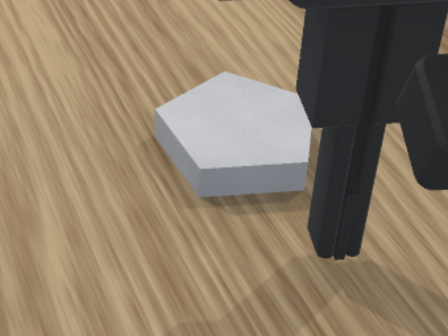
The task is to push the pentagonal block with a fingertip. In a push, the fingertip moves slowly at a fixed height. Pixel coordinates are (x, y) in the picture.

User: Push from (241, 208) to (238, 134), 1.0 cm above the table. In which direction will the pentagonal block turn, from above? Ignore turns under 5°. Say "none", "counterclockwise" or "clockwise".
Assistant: none

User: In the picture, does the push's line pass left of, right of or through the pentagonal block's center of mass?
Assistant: Through it

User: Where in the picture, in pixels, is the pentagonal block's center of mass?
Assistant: (238, 133)

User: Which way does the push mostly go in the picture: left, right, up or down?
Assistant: up
